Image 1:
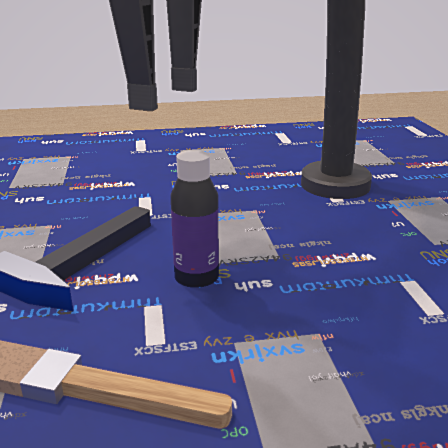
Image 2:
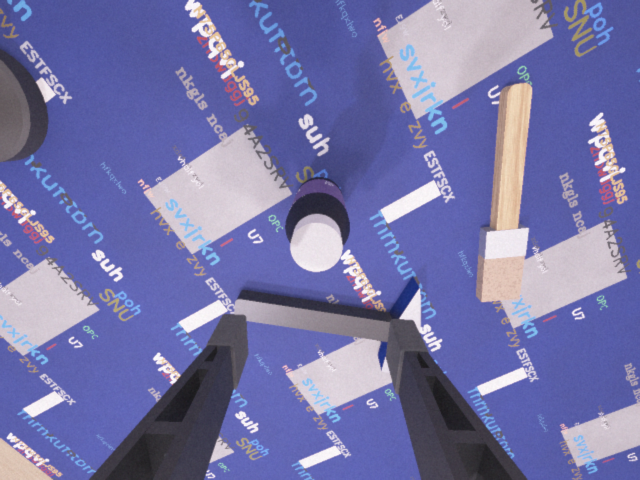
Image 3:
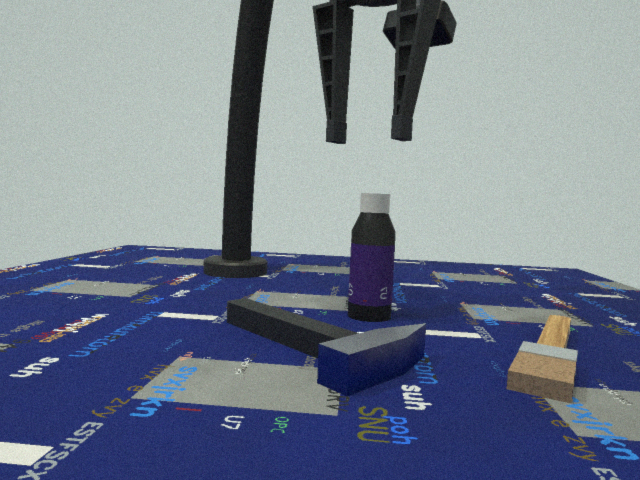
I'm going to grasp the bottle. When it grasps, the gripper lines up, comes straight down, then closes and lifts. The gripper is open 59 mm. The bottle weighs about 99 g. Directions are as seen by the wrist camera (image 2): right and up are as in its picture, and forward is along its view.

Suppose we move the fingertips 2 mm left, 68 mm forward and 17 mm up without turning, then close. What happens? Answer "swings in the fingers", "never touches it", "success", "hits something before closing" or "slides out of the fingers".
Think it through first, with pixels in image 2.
Open fingertips: (269, 276) and (361, 279)
Their height above the table: 95 mm
Way in: clear.
Between the pads: nothing. They close 6 mm to the side of it.
Answer: never touches it

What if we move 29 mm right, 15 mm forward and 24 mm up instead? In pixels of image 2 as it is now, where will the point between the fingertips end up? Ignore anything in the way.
(380, 276)

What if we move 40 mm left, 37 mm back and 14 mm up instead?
(184, 330)

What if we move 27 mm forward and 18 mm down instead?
(318, 355)

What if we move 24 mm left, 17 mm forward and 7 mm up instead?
(267, 312)
